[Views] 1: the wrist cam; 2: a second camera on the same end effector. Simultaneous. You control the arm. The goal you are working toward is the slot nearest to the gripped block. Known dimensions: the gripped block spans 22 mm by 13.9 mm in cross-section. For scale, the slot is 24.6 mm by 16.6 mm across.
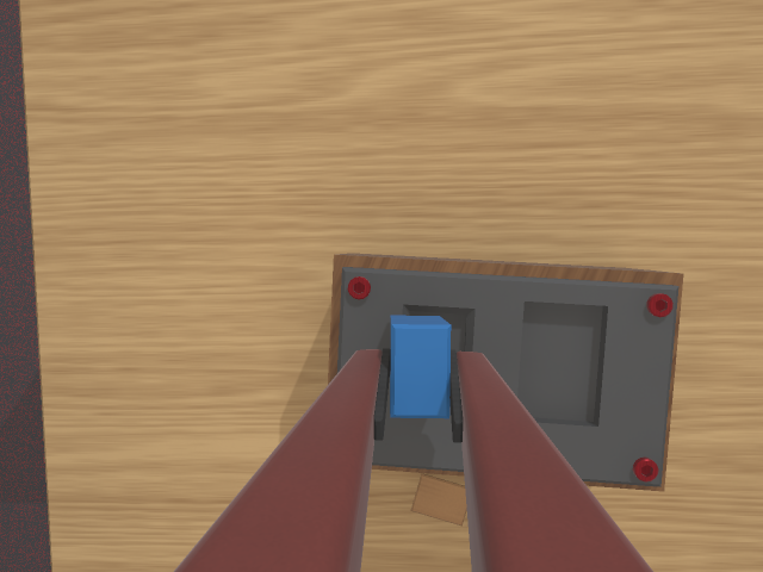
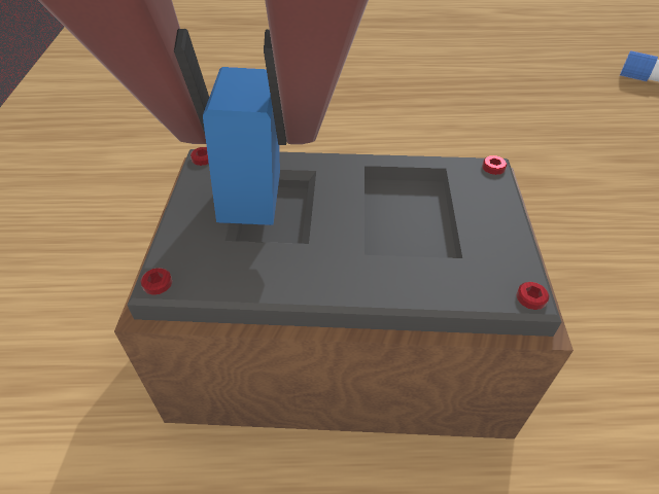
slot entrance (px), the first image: [436, 356]
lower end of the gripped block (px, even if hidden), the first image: [414, 353]
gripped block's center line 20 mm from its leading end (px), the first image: [418, 364]
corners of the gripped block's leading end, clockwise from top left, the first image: [393, 318], [436, 318], [435, 389], [392, 388]
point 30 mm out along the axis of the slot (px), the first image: [439, 380]
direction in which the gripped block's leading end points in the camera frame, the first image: [0.01, -0.02, 1.00]
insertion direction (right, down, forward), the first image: [0.07, -0.07, 1.00]
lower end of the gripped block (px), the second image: [250, 198]
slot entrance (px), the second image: [273, 203]
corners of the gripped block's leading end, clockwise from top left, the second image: [232, 174], [276, 177], [270, 225], [221, 222]
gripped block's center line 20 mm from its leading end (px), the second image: [246, 131]
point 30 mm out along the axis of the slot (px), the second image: [263, 100]
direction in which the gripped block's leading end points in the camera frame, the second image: [-0.06, 0.72, 0.69]
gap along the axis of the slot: 1.0 mm
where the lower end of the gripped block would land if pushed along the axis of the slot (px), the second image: [250, 201]
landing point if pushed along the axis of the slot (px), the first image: [414, 353]
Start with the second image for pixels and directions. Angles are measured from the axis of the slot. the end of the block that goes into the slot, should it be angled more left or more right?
right
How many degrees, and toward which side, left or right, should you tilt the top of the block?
4 degrees, left
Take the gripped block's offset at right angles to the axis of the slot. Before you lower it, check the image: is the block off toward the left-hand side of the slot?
Yes
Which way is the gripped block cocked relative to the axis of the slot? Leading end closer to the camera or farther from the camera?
closer
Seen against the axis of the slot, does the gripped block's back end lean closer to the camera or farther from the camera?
farther
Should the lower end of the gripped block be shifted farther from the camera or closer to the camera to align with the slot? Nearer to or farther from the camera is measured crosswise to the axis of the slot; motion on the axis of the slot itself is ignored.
closer
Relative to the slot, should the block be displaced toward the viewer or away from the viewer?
Toward the viewer
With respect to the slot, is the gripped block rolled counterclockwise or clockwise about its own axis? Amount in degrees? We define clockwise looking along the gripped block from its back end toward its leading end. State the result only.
2 degrees counterclockwise
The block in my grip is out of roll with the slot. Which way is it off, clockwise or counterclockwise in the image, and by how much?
Counterclockwise, by 2°.
